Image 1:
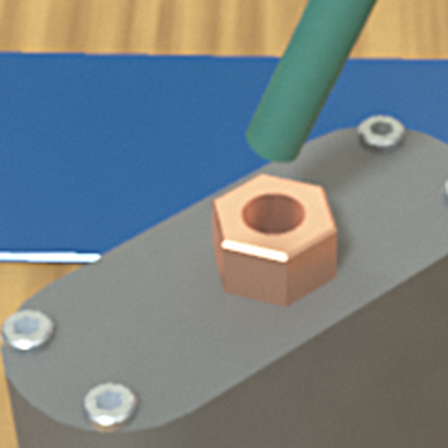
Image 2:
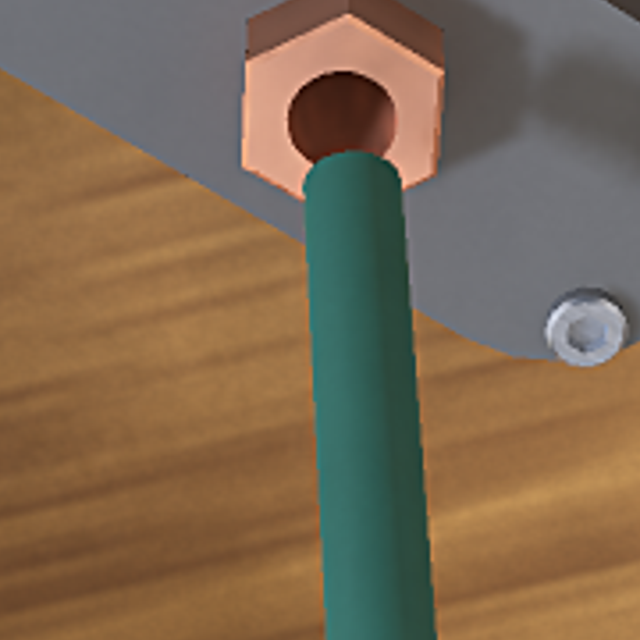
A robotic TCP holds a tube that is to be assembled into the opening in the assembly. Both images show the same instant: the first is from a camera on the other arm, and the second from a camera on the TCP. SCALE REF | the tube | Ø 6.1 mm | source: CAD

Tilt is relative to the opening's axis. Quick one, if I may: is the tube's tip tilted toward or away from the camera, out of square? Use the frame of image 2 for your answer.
Toward
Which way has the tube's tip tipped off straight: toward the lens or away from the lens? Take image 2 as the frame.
Toward the lens, by 21°.
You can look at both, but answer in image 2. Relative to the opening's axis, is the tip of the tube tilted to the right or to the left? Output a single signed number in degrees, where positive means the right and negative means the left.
-2
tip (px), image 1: [273, 142]
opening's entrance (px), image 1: [273, 213]
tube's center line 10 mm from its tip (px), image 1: [306, 73]
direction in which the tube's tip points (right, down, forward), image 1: [-0.38, 0.59, 0.71]
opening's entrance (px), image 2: [342, 122]
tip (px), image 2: [352, 185]
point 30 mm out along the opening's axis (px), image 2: [343, 345]
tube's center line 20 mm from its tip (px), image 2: [368, 439]
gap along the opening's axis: 9 mm
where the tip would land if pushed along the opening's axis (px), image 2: [351, 121]
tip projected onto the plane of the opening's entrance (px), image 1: [274, 210]
